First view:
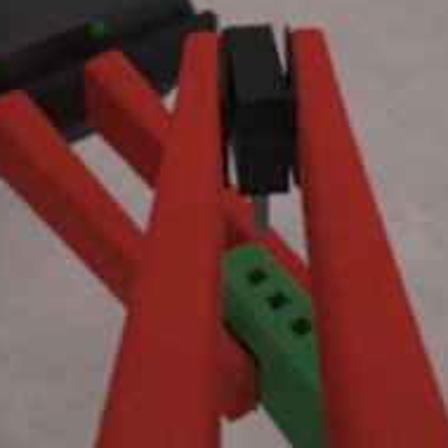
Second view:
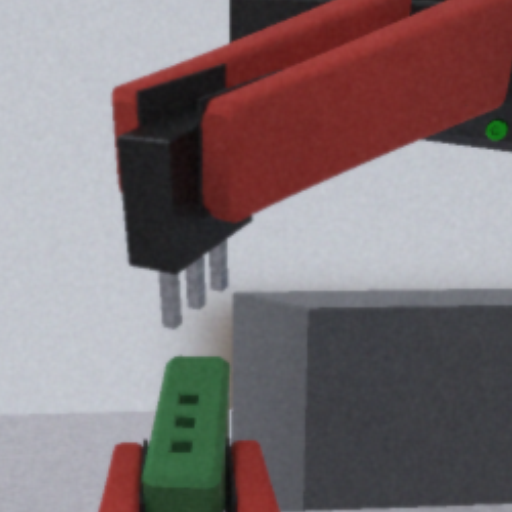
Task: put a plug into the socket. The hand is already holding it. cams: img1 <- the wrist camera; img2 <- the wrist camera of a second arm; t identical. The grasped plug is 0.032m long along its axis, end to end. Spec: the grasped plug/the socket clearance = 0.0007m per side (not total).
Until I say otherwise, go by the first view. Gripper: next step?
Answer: Roll the plug 26° counterclockwise, as seen from its rear end. Move the plug 3.3 mm right. Then slide it straight in.

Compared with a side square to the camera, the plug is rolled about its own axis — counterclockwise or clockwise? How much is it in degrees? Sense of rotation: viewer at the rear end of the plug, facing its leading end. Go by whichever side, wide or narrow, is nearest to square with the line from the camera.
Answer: Counterclockwise, 6°

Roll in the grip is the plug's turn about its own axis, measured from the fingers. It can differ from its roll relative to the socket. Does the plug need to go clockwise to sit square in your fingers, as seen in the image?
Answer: Yes

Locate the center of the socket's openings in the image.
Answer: [277, 299]

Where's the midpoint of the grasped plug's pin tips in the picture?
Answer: [256, 201]

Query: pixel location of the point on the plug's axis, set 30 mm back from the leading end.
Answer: [255, 67]

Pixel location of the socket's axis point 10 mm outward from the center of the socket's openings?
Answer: [276, 262]

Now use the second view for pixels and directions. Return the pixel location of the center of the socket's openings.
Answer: [185, 420]

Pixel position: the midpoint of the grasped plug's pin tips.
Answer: [196, 306]

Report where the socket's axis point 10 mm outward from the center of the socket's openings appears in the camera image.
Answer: [184, 377]

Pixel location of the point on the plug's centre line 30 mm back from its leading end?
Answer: [188, 128]

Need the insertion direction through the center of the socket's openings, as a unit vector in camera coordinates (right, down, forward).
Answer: [0.04, 0.83, 0.56]

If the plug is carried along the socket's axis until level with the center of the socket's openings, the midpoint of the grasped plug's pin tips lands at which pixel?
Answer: [199, 426]

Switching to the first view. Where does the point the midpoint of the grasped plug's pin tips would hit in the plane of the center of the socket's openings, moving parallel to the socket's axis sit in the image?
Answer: [261, 300]

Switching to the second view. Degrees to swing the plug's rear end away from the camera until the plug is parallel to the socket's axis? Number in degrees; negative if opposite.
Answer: -1
